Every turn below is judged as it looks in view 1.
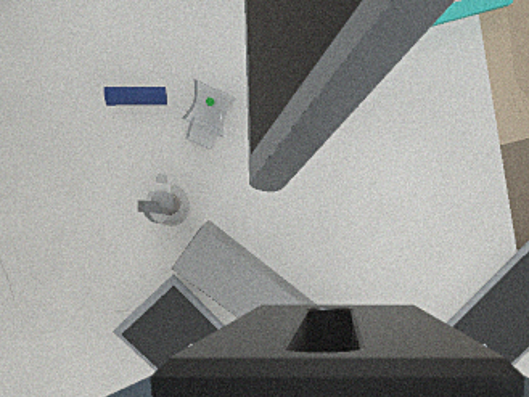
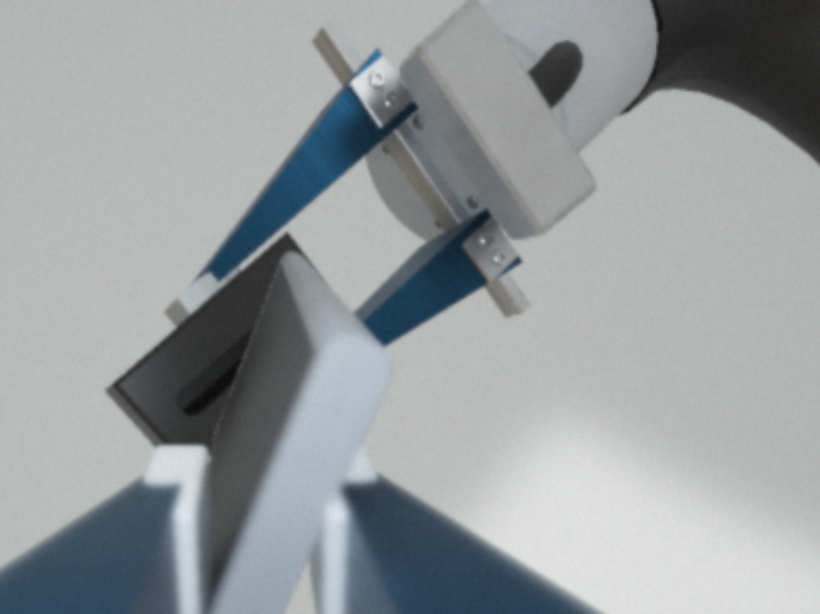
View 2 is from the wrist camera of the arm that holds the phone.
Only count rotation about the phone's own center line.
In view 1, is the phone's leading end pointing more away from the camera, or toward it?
Toward
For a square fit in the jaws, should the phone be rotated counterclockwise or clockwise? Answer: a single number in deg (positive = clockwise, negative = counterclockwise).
22
